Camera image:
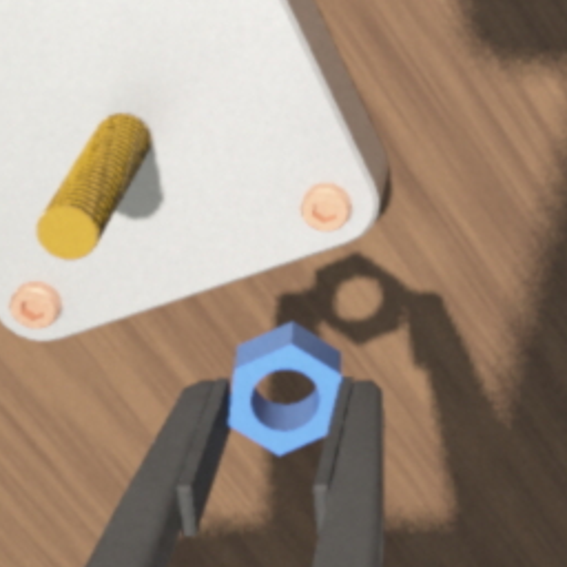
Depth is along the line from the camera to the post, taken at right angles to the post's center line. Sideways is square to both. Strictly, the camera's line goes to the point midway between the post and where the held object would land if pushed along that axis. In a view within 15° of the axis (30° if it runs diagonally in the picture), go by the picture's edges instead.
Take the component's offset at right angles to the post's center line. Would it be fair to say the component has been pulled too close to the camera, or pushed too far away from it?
pushed

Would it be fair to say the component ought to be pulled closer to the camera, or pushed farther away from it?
pulled

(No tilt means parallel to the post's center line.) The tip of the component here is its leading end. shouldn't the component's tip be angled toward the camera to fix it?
yes

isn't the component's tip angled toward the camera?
no

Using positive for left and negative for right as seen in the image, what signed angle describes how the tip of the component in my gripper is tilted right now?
4°

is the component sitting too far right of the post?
yes

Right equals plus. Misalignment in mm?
24 mm

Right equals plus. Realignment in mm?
-24 mm
